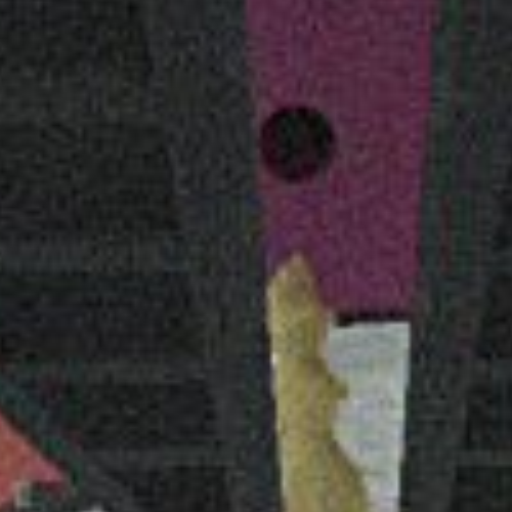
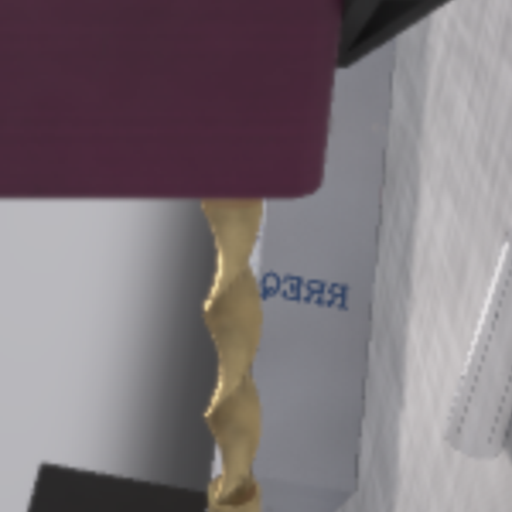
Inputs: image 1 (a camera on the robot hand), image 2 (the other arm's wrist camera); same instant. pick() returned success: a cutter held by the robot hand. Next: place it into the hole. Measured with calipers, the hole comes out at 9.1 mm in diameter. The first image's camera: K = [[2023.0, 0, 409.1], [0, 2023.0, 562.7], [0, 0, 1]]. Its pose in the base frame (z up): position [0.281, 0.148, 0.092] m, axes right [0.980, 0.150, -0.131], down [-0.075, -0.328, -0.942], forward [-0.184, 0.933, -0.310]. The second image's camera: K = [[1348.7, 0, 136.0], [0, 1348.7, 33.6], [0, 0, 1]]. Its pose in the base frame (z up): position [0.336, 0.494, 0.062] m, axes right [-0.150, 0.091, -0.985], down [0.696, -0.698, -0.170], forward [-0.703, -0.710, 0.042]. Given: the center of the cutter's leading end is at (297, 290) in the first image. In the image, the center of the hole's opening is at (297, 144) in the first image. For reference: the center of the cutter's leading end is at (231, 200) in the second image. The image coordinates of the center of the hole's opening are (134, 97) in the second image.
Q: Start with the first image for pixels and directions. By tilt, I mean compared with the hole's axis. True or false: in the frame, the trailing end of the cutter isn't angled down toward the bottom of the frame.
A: False
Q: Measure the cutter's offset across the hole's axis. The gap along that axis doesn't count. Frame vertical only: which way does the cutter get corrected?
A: Toward the top
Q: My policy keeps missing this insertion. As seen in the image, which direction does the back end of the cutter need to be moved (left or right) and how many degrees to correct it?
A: Left, 3 degrees
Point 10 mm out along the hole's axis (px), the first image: (295, 164)
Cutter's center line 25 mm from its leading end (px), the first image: (308, 375)
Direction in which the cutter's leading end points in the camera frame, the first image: [-0.09, -0.46, 0.89]
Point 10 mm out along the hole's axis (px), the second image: (133, 161)
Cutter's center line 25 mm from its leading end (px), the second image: (233, 346)
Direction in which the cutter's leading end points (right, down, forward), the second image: [-0.04, -0.85, -0.52]
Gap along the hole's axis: 0.0162 m
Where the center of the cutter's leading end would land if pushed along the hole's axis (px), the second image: (238, 98)
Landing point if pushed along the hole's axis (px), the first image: (299, 249)
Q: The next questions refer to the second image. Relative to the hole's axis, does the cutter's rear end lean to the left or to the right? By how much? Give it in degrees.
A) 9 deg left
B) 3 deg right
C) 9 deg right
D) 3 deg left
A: B
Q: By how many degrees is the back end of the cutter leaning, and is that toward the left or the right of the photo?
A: 3°, toward the right.
